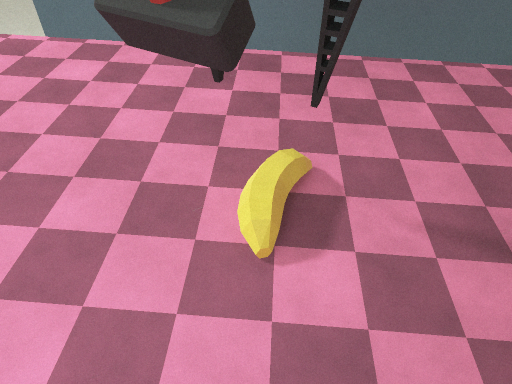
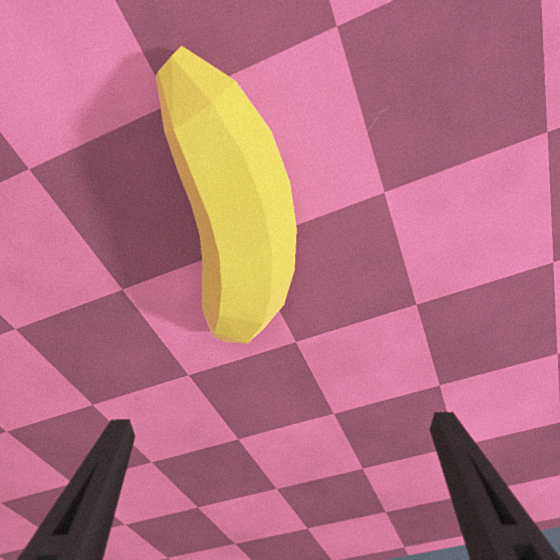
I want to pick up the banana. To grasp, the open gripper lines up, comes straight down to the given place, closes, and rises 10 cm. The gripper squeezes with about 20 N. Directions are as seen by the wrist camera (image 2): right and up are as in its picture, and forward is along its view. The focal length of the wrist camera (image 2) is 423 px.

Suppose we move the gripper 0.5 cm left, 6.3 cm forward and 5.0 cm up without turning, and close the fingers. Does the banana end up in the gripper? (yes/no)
yes

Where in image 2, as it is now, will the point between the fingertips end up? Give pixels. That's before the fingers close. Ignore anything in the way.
(267, 233)
